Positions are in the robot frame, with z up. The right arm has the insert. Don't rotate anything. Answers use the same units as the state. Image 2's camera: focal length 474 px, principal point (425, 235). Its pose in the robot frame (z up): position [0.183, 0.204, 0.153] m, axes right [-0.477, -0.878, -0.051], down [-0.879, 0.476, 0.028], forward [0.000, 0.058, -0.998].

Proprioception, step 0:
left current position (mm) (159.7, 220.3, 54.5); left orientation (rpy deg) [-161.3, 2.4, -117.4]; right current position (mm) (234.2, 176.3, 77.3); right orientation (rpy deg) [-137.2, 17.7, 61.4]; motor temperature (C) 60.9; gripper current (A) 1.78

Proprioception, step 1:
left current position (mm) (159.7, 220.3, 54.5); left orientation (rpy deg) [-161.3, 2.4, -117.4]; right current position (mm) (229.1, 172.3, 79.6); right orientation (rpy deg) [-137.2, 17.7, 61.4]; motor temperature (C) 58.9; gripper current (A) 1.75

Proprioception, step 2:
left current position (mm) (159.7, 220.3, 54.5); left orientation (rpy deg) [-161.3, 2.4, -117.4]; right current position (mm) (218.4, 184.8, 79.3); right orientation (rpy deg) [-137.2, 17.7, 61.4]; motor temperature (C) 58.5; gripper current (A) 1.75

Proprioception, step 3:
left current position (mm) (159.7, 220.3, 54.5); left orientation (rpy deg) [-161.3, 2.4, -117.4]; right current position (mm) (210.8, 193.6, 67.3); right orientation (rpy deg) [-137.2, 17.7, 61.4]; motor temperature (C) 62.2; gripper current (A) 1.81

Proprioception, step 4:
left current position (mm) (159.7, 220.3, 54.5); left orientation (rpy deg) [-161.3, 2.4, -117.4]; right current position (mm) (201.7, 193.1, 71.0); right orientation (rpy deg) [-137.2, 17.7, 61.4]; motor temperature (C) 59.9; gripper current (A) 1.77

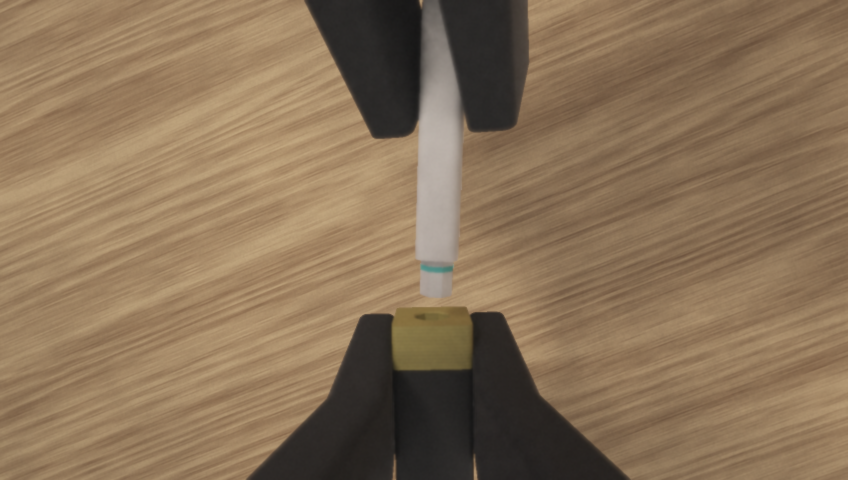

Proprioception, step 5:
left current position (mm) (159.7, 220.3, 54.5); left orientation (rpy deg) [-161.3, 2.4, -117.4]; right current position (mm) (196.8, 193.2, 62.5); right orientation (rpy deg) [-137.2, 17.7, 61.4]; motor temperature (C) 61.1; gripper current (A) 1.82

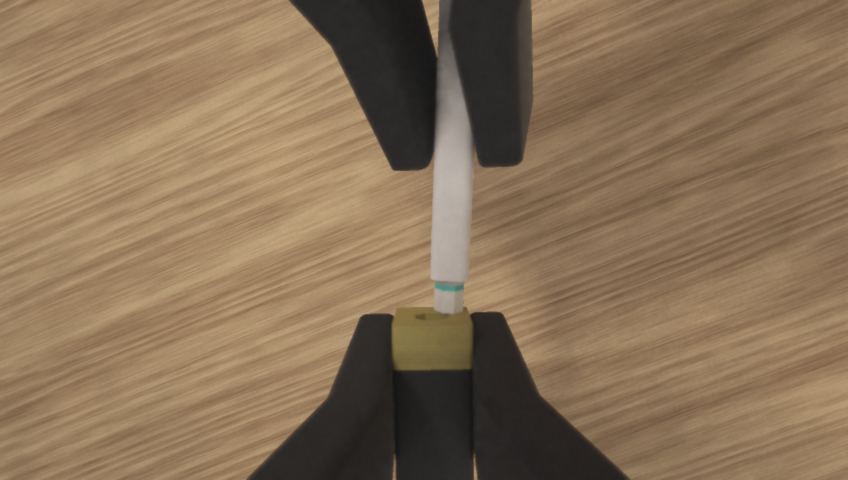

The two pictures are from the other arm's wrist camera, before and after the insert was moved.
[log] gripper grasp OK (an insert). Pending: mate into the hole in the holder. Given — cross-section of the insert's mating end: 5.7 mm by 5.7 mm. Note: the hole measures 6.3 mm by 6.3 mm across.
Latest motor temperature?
61.1 C
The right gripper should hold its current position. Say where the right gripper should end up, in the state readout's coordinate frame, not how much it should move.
(196.8, 193.2, 62.5)
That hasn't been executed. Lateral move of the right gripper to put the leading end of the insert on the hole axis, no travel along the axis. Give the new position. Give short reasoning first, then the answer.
Now at (196.8, 193.2, 62.5)
Move by (1.3, 2.9, 3.3)
x: 196.8 + 1.3 = 198.1
y: 193.2 + 2.9 = 196.1
z: 62.5 + 3.3 = 65.8
=> (198.1, 196.1, 65.8)
